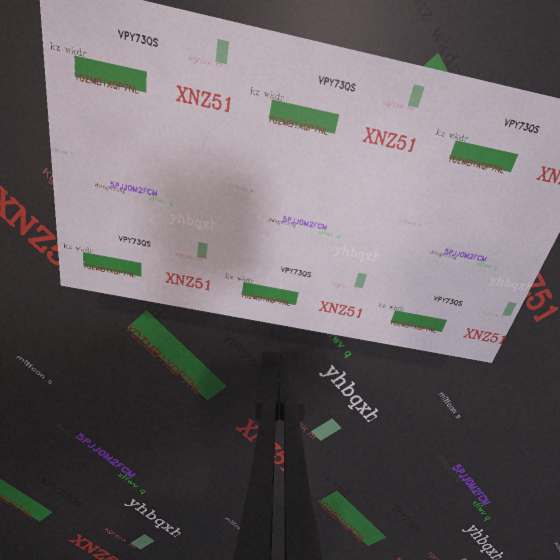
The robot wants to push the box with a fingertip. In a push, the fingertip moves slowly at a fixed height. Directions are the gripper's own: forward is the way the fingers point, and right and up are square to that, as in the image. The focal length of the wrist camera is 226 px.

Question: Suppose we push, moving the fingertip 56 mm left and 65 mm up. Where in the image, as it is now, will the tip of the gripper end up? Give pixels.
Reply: (146, 219)

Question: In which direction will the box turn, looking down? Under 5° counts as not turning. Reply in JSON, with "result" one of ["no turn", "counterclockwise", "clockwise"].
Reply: {"result": "clockwise"}
